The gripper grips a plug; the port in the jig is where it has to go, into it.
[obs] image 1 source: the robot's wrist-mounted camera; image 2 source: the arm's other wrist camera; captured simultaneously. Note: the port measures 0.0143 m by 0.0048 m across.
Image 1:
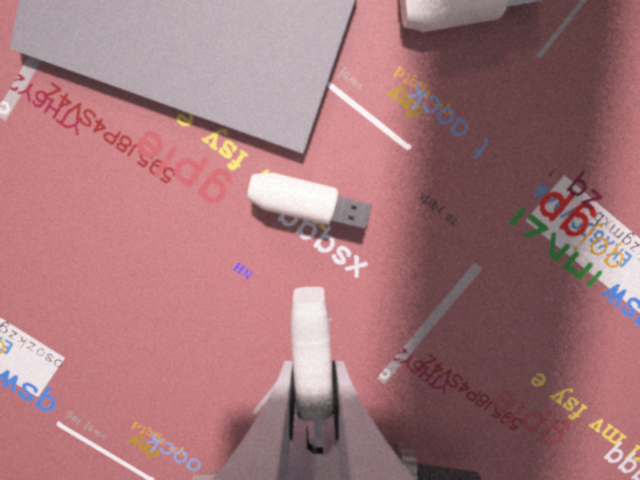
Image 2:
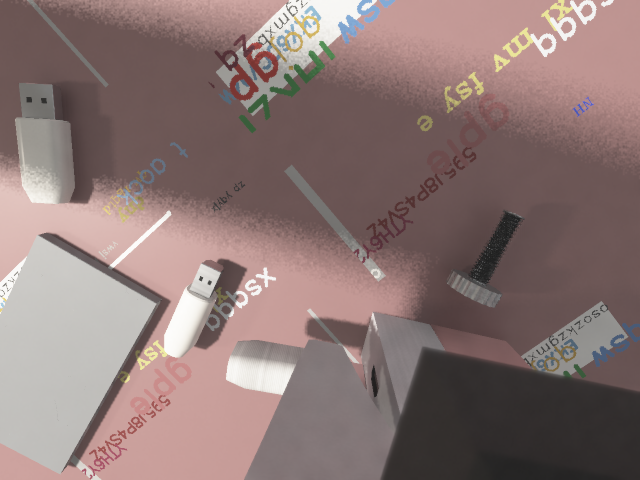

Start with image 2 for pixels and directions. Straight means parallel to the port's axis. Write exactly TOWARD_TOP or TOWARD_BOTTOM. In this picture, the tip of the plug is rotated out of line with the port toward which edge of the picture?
TOWARD_TOP
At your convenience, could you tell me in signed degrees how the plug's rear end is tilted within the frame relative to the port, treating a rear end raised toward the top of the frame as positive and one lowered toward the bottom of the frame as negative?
-2.6°
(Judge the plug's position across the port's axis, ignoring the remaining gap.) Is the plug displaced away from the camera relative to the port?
No
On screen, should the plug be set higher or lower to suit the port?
higher
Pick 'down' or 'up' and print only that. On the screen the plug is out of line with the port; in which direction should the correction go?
up
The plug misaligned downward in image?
Yes
